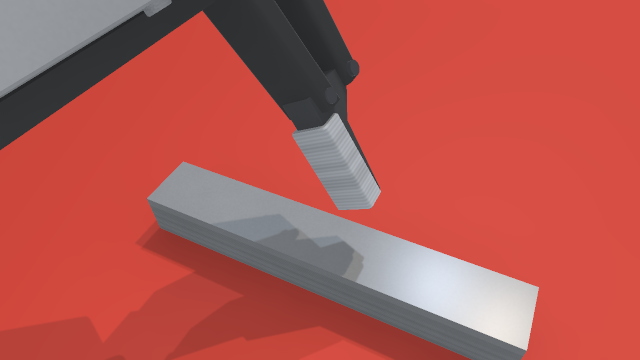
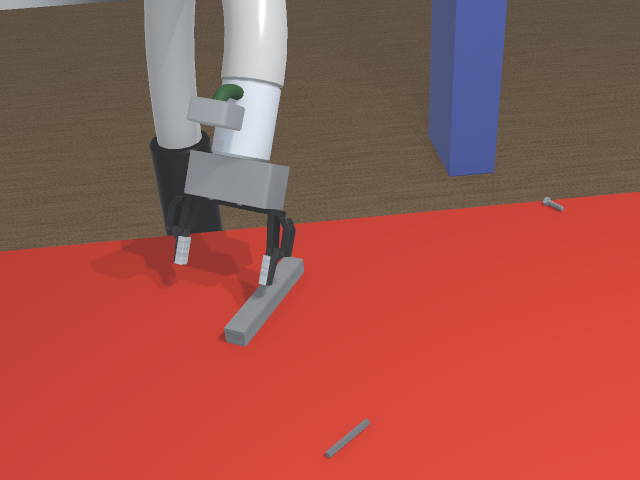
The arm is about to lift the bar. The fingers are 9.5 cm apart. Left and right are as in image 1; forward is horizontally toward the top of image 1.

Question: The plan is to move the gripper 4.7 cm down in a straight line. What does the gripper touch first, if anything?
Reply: The bar
